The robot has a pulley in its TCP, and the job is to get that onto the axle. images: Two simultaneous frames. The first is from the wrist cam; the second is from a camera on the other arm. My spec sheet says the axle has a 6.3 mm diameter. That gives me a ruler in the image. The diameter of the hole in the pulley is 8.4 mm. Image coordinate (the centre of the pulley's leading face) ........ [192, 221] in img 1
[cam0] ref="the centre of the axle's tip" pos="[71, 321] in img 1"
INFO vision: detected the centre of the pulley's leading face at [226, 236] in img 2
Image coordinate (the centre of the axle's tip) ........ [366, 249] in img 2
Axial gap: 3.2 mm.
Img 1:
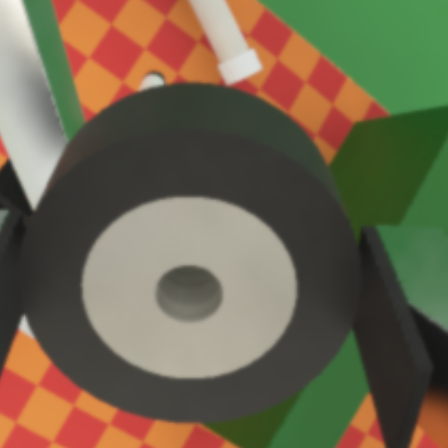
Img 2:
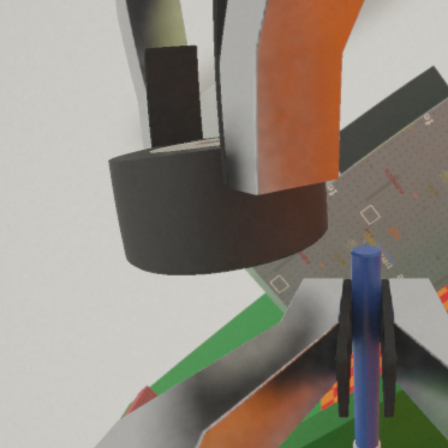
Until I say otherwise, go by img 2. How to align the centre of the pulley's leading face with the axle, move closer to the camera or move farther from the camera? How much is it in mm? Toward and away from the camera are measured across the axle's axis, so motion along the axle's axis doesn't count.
Closer, 6 mm
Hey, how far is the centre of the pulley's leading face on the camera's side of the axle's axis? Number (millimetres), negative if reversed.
-6
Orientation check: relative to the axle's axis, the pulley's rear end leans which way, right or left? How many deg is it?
Left, 1 deg
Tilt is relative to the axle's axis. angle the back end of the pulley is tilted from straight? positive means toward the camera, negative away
-2°
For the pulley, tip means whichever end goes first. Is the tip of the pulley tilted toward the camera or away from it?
toward
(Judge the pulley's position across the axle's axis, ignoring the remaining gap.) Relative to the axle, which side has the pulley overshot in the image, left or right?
Left
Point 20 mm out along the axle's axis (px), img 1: [45, 398]
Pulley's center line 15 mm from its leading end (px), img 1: [189, 274]
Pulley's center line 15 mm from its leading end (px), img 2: [217, 165]
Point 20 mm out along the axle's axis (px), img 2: [365, 150]
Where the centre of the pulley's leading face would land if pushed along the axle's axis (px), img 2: [228, 250]
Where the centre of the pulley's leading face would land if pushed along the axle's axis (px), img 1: [193, 212]
